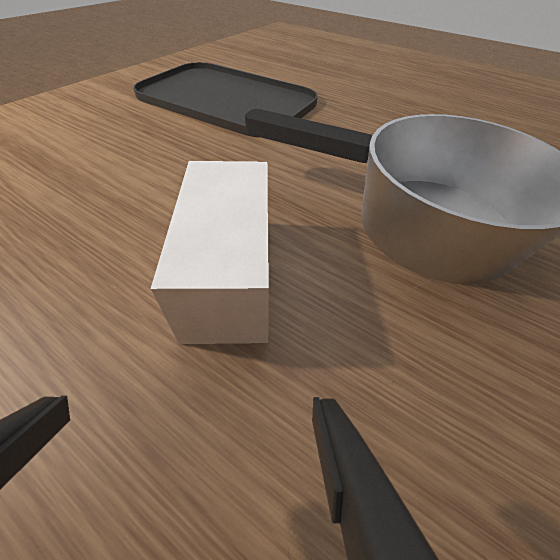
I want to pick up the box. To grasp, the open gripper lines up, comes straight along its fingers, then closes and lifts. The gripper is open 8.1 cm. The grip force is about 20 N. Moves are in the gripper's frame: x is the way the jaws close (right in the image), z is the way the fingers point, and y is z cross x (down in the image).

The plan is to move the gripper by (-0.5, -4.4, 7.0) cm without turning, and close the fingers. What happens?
It's held firmly, and lifts cleanly.

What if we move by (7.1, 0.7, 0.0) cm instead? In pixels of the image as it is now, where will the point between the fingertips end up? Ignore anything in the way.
(399, 427)

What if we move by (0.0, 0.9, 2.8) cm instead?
(210, 386)

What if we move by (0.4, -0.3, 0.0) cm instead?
(203, 401)

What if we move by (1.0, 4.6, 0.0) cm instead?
(225, 520)
